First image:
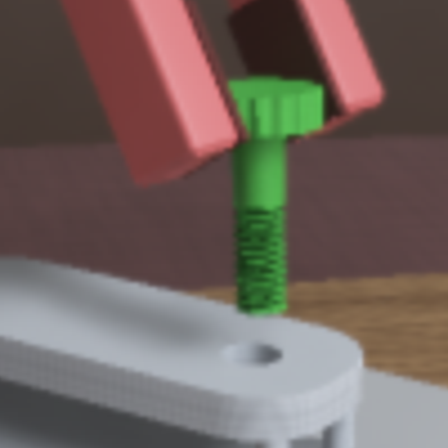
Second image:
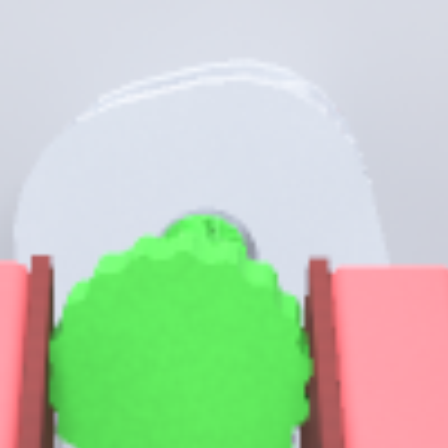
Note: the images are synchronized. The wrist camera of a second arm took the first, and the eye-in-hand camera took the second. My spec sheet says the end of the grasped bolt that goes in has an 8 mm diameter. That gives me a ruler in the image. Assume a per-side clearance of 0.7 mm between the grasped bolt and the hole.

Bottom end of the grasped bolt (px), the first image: (261, 309)
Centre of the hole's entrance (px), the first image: (251, 354)
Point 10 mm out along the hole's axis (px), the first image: (254, 292)
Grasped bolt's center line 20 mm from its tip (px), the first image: (258, 179)
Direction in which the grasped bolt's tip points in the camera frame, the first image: [-0.02, 0.93, 0.37]
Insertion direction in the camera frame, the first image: [-0.09, 0.89, 0.44]
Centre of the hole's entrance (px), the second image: (205, 260)
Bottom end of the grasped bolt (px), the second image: (202, 257)
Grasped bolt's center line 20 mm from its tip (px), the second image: (188, 325)
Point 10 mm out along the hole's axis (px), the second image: (201, 278)
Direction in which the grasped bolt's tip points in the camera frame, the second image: [0.08, -0.25, 0.97]
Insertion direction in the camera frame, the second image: [0.07, -0.14, 0.99]
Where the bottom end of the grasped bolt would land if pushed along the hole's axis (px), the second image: (205, 243)
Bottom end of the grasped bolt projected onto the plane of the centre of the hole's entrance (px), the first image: (258, 356)
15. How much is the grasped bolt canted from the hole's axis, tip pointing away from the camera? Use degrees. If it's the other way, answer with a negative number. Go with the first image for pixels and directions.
-5
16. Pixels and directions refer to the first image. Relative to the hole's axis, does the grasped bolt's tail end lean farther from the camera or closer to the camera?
Farther
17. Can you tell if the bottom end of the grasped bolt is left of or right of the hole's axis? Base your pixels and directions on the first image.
Right
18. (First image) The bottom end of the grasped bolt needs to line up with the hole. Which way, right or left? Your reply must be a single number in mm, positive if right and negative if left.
-1
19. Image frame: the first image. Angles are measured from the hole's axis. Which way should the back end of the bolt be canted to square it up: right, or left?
It should be canted right.
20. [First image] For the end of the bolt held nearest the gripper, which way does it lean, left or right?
left
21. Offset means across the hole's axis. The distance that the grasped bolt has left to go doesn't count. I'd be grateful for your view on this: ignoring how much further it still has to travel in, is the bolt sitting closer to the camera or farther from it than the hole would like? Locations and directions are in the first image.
closer
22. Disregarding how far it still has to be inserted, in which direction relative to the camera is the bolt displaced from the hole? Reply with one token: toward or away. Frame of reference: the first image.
toward
